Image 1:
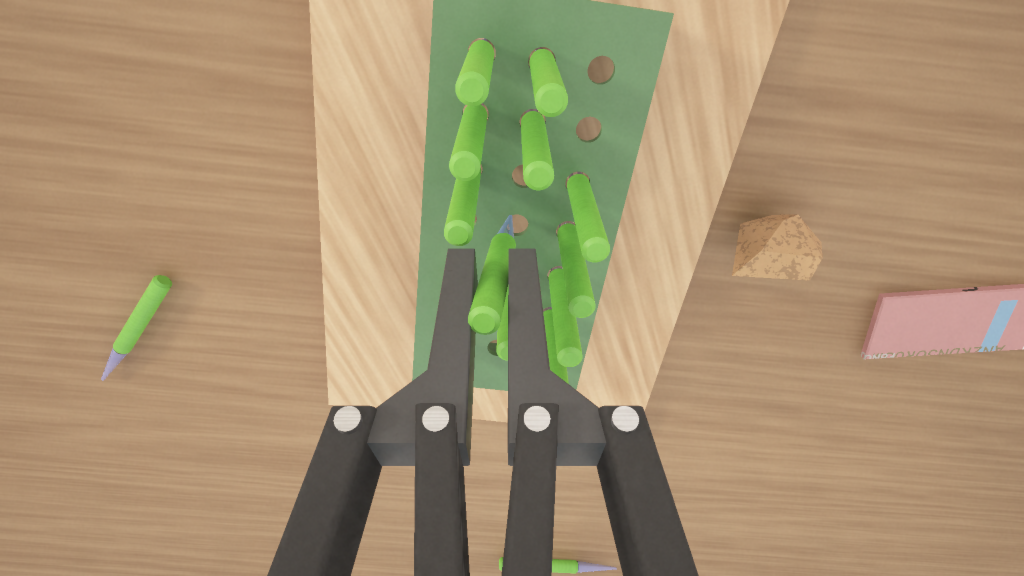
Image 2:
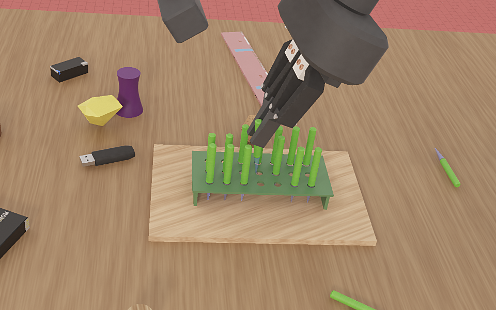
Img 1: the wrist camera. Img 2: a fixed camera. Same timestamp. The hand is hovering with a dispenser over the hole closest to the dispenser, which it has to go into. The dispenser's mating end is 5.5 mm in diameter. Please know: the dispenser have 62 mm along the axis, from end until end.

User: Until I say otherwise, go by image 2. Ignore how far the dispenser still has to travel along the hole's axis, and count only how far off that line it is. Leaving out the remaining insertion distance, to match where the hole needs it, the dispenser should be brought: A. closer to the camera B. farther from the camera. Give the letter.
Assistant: B
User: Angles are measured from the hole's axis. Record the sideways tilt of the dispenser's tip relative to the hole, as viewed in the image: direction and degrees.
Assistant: Right, 4°
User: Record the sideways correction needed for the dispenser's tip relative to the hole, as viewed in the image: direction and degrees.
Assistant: Left, 4°
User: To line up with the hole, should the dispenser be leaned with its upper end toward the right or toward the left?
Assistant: Its upper end should be leaned toward the right.
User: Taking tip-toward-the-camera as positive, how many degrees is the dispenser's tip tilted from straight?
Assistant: -6 degrees
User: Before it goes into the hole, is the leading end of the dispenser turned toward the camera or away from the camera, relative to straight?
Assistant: away
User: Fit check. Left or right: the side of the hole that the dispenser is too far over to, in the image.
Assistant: Left
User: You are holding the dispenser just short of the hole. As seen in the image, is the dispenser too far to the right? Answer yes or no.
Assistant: No
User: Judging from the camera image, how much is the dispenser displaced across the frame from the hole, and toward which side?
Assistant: 3 mm toward the left
